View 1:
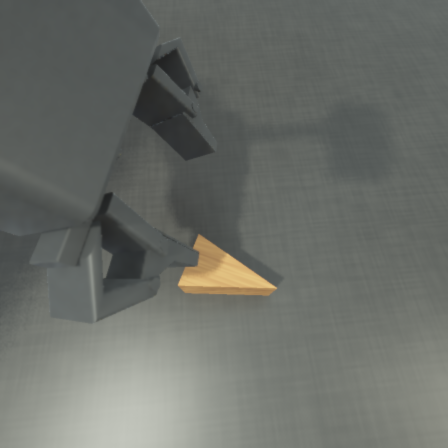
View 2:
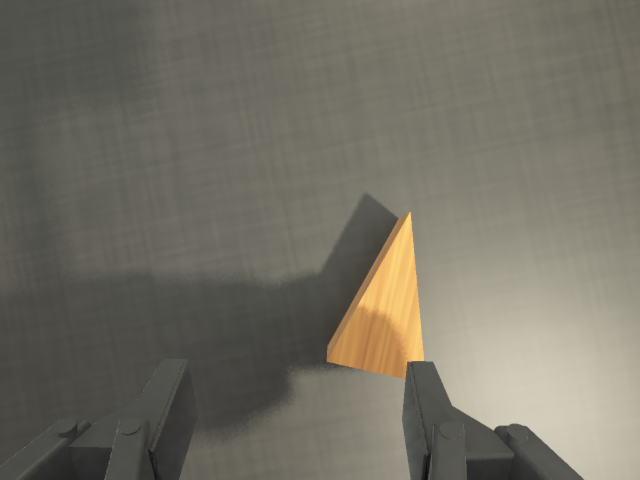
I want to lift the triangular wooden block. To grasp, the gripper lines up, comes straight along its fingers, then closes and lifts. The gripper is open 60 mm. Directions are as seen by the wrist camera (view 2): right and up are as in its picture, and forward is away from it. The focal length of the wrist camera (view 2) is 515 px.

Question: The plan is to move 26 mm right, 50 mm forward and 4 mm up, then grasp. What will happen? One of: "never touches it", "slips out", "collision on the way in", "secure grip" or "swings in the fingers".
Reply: secure grip
